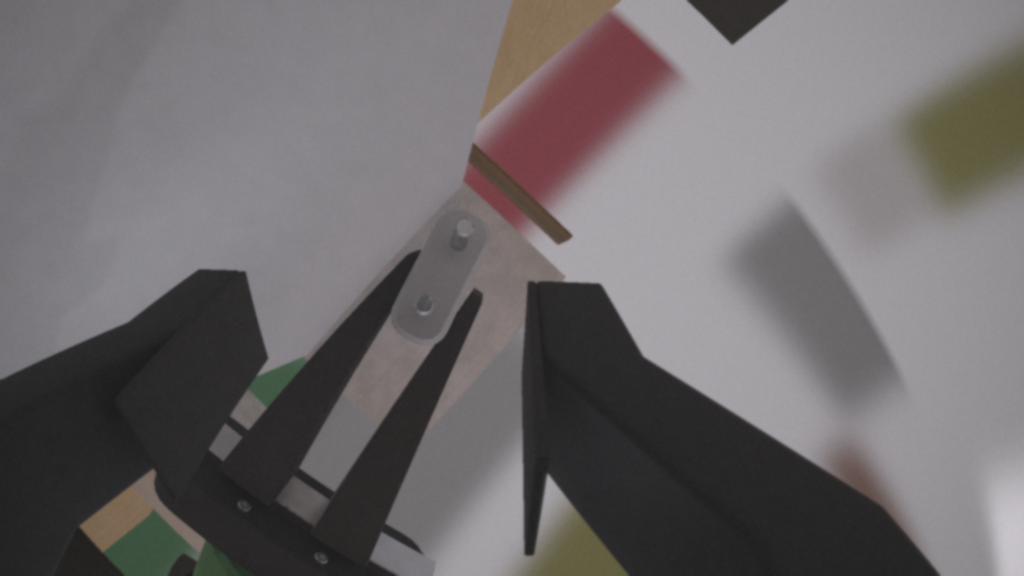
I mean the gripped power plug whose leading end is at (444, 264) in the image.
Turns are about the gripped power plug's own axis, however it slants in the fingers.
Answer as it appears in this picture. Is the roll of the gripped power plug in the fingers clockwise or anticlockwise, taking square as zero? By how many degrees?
8° anticlockwise

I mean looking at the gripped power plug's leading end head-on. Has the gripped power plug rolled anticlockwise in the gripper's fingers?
yes

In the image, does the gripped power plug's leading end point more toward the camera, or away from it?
toward

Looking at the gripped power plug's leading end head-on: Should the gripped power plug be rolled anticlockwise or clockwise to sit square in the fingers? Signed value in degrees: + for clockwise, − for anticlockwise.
8
